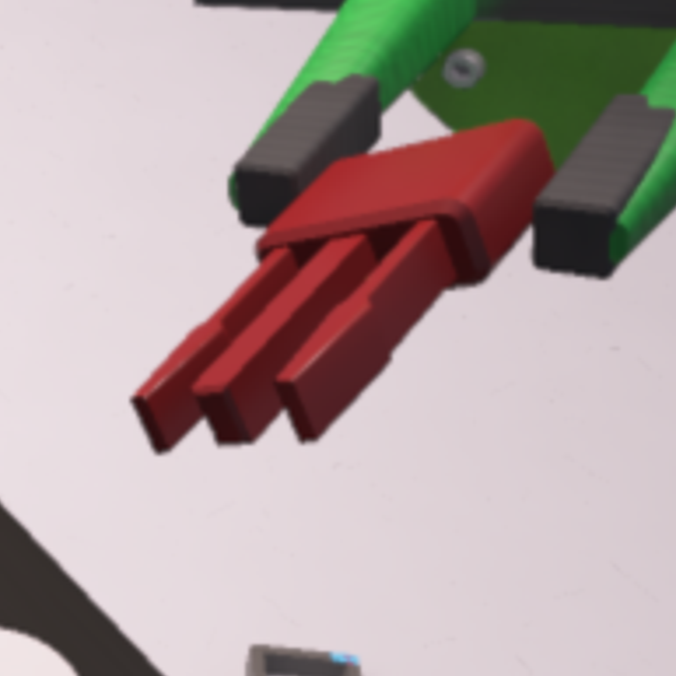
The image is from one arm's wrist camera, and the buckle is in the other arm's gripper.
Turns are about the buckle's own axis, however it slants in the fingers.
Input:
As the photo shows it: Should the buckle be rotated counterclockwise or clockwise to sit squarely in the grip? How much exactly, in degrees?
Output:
clockwise, 20°
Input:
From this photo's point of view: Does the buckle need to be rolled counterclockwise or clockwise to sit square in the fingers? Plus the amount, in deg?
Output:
clockwise, 20°
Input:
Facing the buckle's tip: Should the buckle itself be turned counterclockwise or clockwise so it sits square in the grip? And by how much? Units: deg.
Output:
clockwise, 20°
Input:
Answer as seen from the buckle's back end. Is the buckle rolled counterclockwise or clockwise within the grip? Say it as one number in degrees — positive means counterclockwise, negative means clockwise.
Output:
-20
